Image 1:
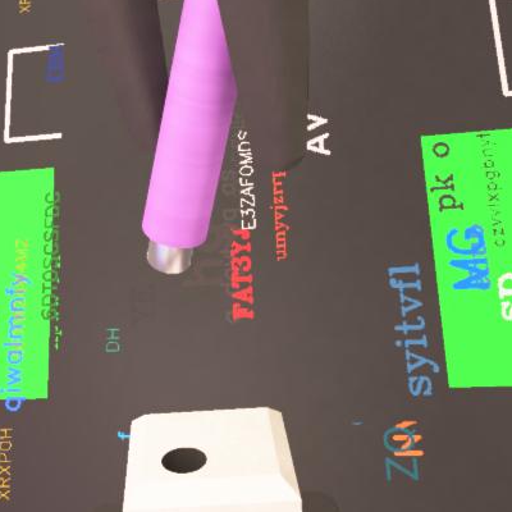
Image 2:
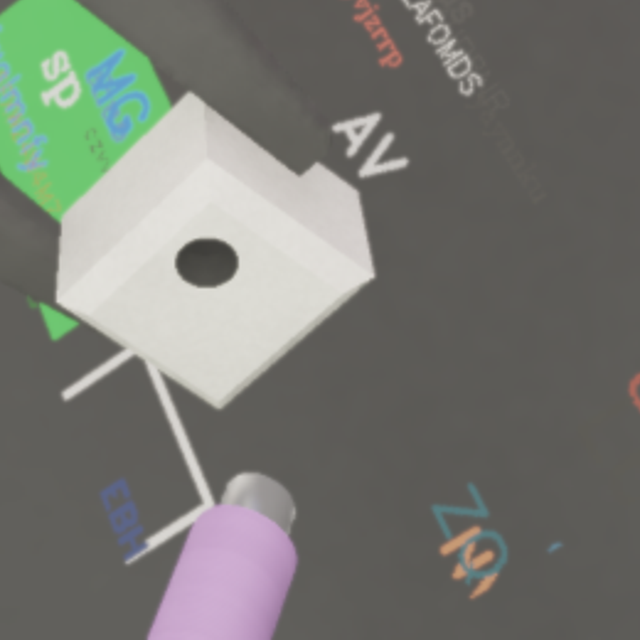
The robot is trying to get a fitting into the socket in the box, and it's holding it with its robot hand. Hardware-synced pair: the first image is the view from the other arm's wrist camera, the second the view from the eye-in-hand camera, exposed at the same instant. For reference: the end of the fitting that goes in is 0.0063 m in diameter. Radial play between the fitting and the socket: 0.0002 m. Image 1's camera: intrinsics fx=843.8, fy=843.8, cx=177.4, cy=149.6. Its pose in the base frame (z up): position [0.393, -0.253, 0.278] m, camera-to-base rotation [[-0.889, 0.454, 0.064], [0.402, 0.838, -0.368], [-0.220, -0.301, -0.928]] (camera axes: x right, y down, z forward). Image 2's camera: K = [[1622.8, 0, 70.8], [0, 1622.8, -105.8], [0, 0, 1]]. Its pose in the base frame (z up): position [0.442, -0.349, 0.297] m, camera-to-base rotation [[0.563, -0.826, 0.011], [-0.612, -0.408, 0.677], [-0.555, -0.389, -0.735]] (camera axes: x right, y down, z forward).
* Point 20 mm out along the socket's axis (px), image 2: (214, 404)
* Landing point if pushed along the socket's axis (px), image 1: (181, 442)
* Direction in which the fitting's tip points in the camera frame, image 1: [-0.17, 0.88, 0.44]
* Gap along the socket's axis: 28.7 mm
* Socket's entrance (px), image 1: (184, 460)
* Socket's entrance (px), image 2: (206, 262)
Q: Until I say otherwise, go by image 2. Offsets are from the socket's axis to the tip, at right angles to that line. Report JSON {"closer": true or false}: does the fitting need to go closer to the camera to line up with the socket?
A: {"closer": true}
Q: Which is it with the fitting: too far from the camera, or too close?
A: Too far from the camera, 2.9 mm.
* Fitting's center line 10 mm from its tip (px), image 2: (227, 589)
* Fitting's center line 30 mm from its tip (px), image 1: (207, 66)
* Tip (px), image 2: (261, 499)
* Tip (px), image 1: (168, 261)
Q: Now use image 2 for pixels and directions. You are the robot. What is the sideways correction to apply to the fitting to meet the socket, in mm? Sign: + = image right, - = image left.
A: -3.5 mm
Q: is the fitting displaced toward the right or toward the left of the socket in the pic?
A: toward the right
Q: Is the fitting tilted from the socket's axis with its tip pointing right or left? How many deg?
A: Right, 20°
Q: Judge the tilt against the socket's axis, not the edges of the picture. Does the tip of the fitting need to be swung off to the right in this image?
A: No.
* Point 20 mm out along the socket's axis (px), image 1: (175, 331)
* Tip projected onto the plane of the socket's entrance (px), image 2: (242, 283)
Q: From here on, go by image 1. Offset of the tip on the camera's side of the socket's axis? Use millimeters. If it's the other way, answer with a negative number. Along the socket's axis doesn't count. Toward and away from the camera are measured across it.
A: -4.5
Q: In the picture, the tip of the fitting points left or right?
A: left
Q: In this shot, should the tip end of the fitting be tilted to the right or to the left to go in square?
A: It should be tilted to the right.
